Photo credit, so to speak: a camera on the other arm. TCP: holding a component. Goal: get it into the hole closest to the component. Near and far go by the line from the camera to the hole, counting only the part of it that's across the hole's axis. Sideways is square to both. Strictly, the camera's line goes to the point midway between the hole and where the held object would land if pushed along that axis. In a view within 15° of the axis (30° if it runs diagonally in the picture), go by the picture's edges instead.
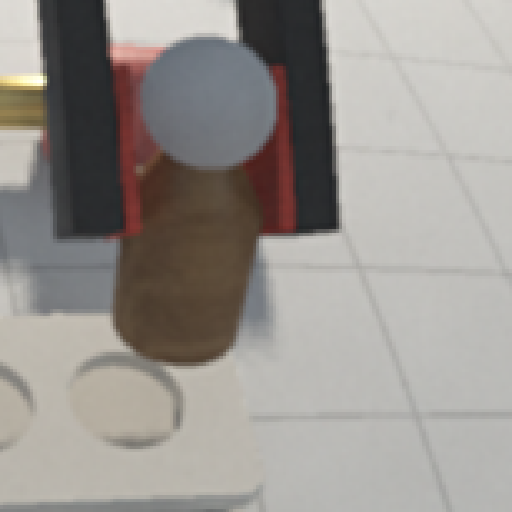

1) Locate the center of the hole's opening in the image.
x=126, y=398
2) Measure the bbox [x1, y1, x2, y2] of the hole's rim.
[67, 352, 184, 448]
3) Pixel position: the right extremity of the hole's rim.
x=183, y=417
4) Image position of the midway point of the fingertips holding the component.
x=193, y=235
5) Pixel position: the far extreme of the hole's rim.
x=140, y=355
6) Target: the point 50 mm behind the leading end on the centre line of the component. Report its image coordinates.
x=213, y=66
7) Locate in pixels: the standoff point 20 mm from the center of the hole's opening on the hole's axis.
x=147, y=329
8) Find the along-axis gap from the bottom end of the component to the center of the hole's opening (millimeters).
23.6 mm
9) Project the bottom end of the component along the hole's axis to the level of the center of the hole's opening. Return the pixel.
x=147, y=405
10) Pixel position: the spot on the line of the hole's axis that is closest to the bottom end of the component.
x=151, y=315
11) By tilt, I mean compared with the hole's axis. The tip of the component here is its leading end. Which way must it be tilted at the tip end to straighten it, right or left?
left
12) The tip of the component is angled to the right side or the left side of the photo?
It is angled to the right side.
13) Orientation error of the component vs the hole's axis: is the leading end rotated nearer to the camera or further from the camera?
Nearer
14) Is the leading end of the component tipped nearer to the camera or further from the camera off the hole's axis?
Nearer
